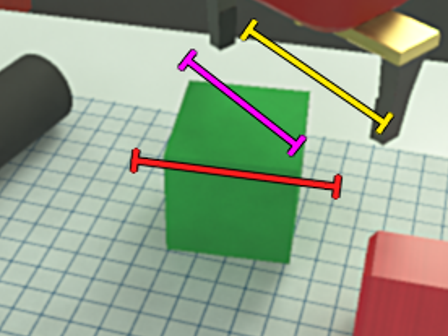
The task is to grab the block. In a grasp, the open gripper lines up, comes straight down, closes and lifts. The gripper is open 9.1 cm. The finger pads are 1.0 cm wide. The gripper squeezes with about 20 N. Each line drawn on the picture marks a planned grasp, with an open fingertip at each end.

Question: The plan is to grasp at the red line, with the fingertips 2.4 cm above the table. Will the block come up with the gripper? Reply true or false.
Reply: true
